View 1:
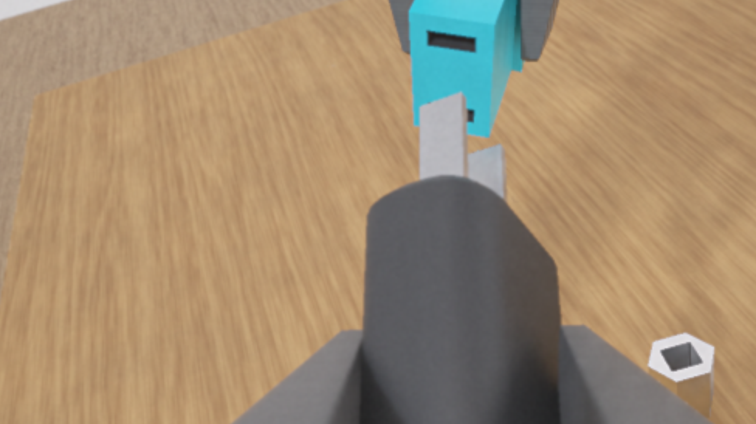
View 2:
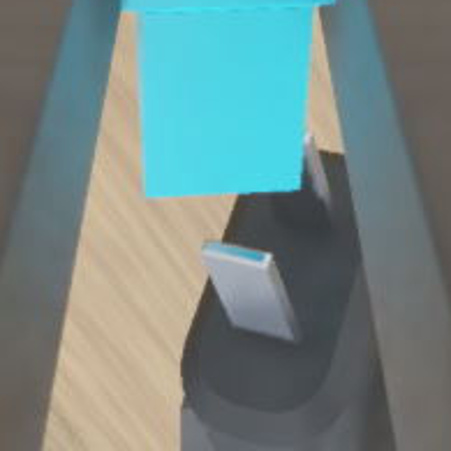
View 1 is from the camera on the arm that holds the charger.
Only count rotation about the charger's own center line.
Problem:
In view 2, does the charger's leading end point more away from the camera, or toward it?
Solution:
toward
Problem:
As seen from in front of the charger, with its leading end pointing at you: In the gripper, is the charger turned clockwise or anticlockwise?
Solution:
clockwise
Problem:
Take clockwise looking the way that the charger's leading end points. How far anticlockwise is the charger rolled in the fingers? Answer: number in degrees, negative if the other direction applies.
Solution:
+26
